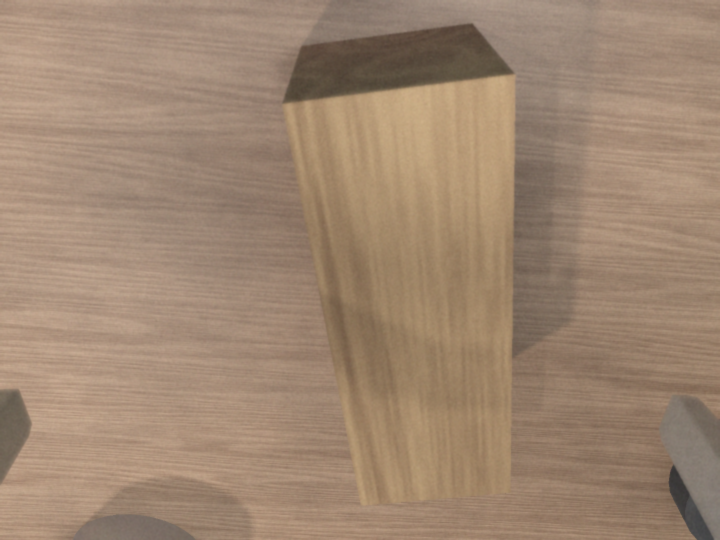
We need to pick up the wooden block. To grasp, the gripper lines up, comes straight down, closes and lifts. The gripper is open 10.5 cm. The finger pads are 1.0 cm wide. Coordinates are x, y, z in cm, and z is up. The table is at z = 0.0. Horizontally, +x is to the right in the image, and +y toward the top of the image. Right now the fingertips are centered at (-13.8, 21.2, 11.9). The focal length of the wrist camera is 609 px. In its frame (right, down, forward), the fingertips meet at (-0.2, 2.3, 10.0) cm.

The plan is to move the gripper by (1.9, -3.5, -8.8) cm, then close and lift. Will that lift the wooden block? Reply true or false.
true

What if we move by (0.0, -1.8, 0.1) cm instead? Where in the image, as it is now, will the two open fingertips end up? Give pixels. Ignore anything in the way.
(53, 486) and (642, 490)

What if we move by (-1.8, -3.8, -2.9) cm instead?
(53, 435) and (495, 438)

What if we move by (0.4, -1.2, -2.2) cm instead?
(114, 369) and (624, 374)

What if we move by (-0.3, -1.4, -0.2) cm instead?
(36, 454) and (624, 458)

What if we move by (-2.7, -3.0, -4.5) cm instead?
(35, 363) and (451, 366)
